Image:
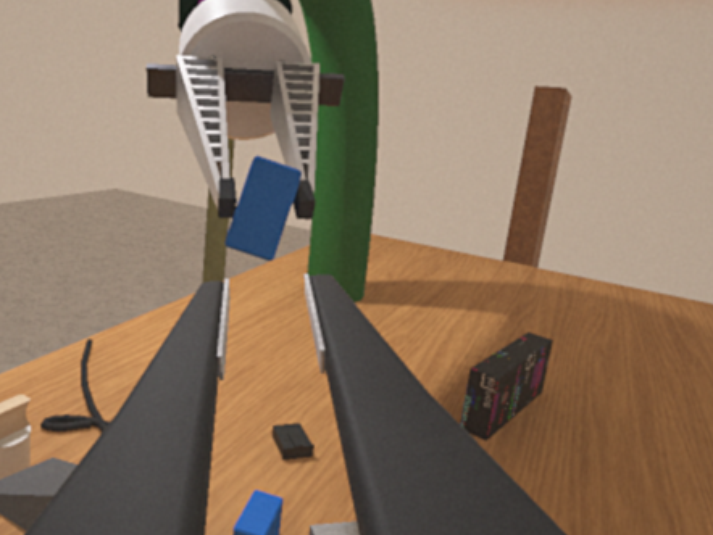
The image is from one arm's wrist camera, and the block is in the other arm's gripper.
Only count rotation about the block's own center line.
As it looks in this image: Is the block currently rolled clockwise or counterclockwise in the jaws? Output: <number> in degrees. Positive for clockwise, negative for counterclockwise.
+18
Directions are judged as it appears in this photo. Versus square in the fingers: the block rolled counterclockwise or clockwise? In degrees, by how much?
18 degrees clockwise
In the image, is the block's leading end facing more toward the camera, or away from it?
toward
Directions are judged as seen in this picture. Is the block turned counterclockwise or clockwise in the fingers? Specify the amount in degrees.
18 degrees clockwise
